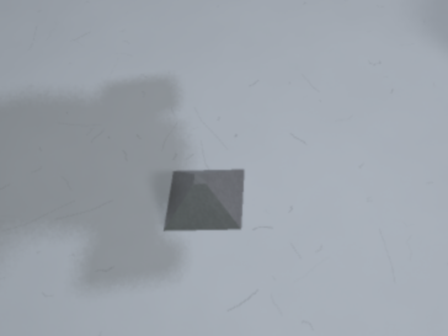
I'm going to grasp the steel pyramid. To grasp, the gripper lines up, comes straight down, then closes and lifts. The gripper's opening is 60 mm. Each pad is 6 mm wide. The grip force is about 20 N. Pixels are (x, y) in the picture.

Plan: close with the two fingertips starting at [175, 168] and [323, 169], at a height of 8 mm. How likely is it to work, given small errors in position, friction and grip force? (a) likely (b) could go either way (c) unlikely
c
